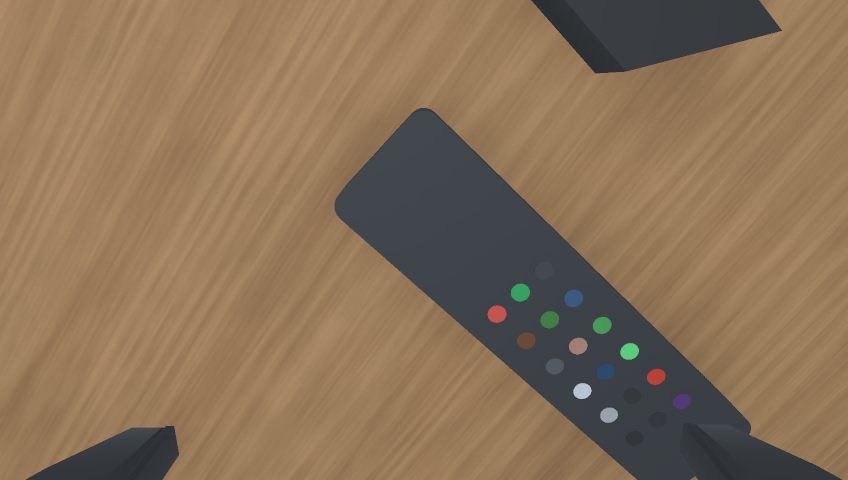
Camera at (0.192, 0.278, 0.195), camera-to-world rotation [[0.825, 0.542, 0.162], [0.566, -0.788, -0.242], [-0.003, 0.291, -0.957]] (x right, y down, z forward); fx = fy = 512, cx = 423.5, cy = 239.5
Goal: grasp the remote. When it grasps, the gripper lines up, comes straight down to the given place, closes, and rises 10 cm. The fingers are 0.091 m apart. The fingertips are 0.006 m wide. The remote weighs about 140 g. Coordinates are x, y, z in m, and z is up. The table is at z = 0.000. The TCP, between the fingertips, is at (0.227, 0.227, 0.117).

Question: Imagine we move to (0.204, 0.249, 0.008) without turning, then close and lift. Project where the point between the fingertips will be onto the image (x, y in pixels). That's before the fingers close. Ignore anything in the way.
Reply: (408, 169)

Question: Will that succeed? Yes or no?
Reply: No

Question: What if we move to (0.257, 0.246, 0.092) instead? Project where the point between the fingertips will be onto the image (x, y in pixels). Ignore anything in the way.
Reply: (582, 375)

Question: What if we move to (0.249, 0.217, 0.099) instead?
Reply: (480, 463)

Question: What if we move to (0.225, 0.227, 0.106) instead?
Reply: (420, 398)

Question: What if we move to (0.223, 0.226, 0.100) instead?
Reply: (409, 380)

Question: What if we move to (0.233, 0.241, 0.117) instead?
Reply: (500, 399)
